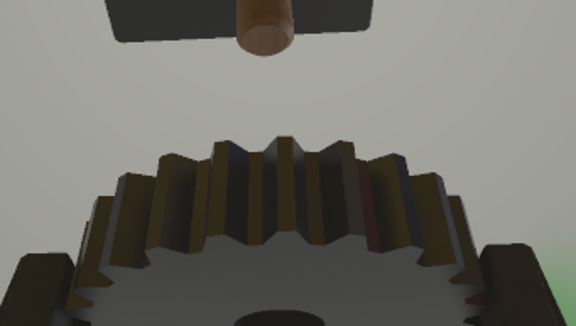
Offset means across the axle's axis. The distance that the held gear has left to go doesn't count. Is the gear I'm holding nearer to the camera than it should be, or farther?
It's farther than it should be.
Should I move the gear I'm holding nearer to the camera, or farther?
I should move it nearer.
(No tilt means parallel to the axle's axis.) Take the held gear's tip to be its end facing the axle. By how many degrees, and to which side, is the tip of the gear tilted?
2.4° to the right
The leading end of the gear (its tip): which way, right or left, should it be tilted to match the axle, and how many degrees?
Left, 2.4°
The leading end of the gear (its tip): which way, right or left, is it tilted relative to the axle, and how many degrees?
Right, 2.4°
